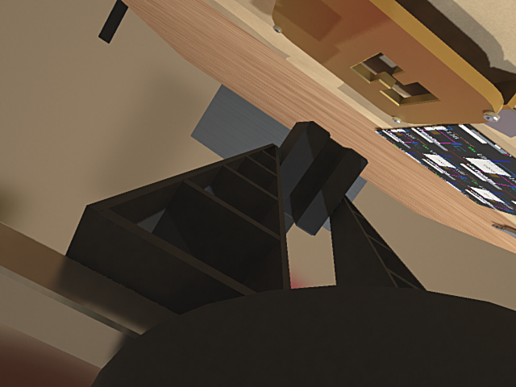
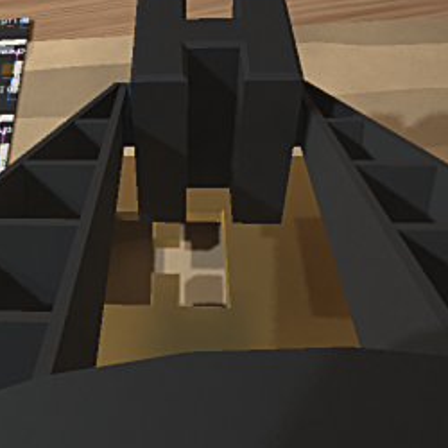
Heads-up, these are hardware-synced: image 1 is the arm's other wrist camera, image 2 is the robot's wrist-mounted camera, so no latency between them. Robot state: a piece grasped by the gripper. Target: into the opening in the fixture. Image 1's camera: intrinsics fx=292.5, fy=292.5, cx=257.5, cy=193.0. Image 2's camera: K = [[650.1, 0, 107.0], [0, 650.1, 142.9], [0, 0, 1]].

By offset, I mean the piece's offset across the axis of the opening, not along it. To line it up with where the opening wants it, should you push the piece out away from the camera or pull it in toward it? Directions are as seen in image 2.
Push out
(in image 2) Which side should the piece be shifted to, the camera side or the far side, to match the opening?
The far side, 5.6 mm.
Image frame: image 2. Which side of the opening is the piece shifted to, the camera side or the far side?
The camera side, 5.6 mm.
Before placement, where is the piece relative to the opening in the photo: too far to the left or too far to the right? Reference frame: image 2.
It's too far to the right.
